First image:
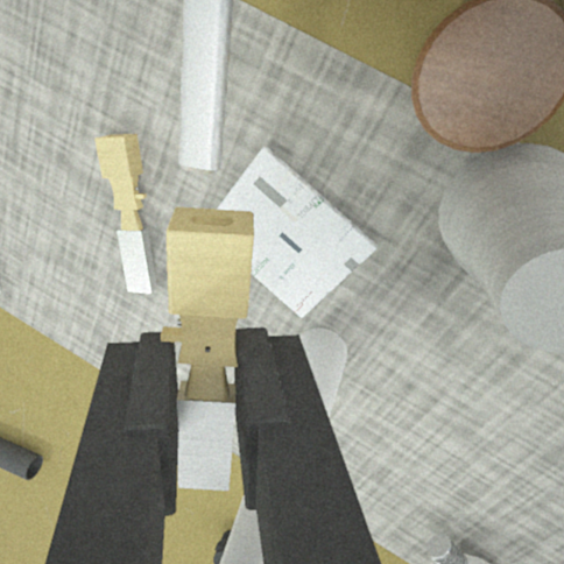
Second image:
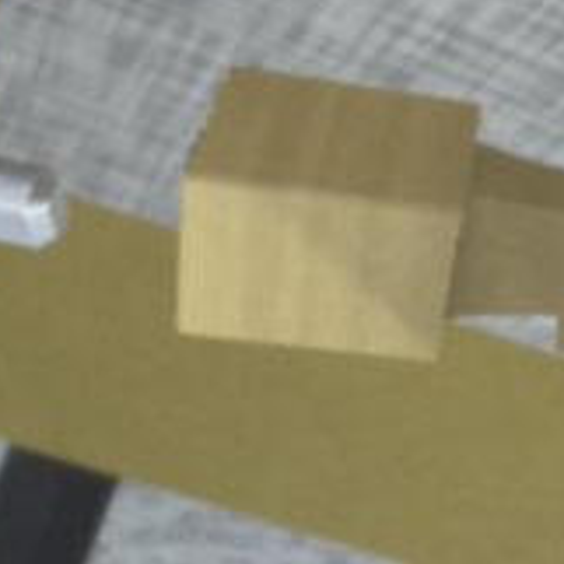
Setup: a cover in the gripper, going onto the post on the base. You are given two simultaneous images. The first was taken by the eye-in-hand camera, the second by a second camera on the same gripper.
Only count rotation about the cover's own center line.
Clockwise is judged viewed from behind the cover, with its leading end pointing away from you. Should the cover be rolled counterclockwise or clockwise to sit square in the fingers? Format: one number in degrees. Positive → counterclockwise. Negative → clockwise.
-6
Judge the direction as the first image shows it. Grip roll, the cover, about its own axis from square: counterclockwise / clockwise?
Clockwise
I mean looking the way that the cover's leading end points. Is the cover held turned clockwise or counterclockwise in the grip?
Counterclockwise
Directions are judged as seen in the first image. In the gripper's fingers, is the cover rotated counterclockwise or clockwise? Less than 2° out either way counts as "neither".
Clockwise
